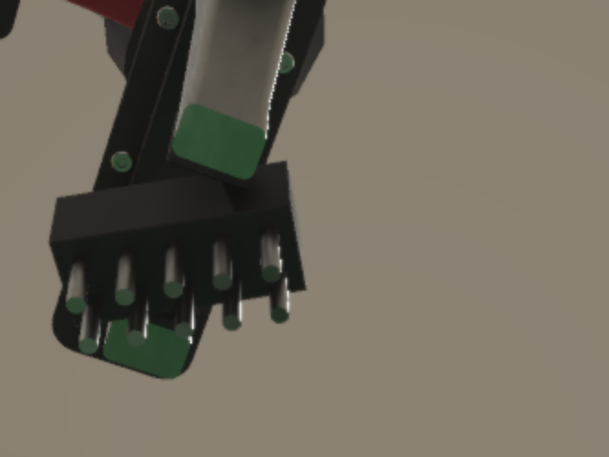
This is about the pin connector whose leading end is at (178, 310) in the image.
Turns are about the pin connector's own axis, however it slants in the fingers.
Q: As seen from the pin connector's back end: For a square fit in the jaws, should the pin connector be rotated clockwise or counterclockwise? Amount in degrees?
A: Counterclockwise, 30 degrees

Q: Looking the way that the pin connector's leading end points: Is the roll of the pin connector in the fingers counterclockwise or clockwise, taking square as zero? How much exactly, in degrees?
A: Clockwise, 30 degrees
